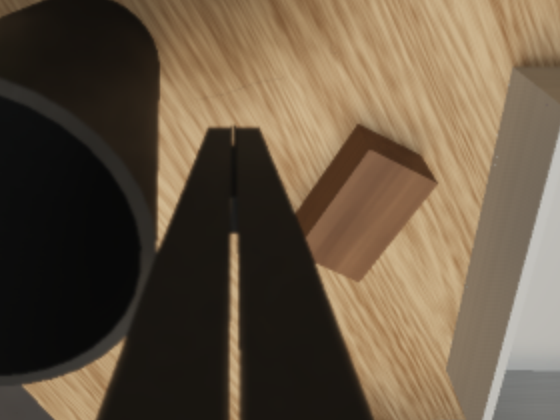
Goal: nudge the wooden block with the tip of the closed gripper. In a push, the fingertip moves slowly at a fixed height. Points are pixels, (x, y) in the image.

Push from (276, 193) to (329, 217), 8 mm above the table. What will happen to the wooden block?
It slides, and turns counterclockwise by about 30° (seen from above).
